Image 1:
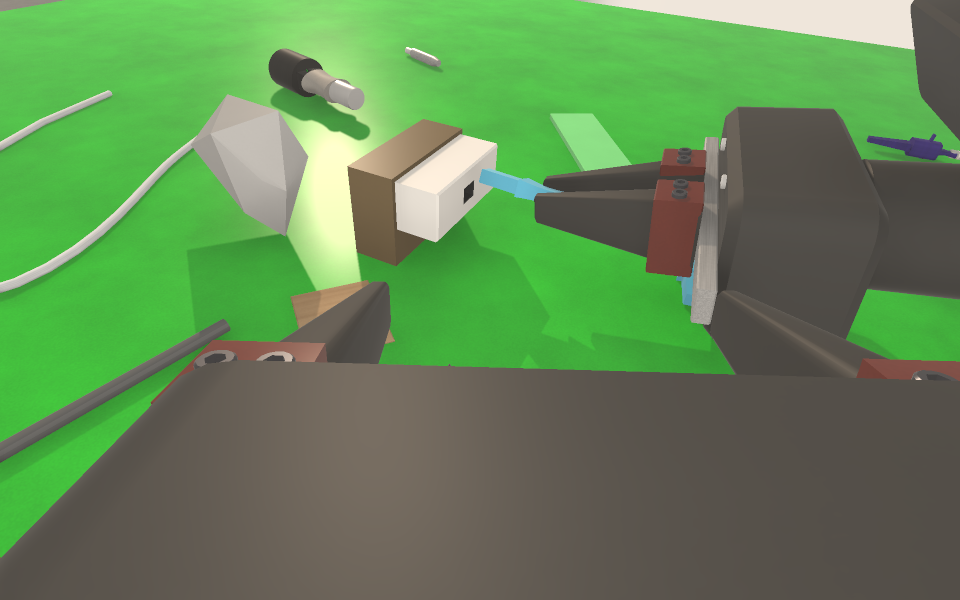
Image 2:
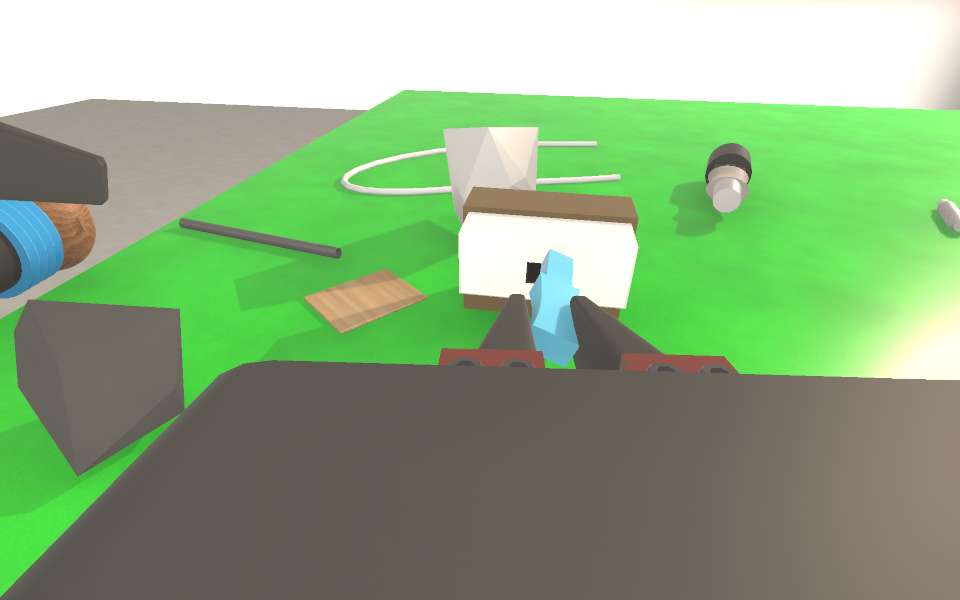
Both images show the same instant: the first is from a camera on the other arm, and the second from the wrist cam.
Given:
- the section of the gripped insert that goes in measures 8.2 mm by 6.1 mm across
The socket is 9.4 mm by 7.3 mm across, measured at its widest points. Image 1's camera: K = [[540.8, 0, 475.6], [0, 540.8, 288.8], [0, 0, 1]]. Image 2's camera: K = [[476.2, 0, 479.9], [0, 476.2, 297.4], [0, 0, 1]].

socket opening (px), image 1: (468, 192)
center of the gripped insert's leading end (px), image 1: (483, 175)
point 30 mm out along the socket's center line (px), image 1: (529, 209)
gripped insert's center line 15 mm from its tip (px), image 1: (513, 184)
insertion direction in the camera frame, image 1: [-0.89, -0.32, 0.32]
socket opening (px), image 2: (541, 273)
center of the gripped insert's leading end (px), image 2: (557, 260)
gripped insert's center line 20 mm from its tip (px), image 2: (554, 293)
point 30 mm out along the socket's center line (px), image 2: (536, 322)
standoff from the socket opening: 4.9 mm
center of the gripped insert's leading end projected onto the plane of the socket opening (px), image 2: (557, 254)
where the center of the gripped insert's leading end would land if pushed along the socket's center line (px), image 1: (474, 172)
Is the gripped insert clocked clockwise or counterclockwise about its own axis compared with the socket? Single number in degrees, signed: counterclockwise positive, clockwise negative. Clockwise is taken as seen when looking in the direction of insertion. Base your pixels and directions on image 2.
-21.2
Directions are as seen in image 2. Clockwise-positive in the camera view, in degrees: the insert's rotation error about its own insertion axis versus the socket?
21.2°
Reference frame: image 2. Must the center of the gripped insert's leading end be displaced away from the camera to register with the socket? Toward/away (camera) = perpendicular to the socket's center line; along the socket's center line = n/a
yes
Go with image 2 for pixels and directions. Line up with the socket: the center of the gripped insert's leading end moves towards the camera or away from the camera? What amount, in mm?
7.7 mm away
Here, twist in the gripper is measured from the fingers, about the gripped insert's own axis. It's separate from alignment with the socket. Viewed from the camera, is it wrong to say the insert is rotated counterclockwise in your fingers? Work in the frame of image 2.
Yes
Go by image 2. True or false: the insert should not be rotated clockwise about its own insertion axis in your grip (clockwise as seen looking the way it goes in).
True
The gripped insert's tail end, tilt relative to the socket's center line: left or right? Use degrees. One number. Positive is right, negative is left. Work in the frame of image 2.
-1.5
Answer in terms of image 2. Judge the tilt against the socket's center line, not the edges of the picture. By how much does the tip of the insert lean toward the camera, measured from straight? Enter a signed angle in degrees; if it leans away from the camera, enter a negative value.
1.7°
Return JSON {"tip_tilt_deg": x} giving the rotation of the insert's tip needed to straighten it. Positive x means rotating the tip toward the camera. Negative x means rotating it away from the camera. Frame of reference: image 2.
{"tip_tilt_deg": -1.7}
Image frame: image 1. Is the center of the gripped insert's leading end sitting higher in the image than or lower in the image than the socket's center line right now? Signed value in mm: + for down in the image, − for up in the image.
-9.2
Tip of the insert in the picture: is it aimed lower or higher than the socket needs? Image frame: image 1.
higher
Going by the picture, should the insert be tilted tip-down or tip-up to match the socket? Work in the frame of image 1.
tip-down
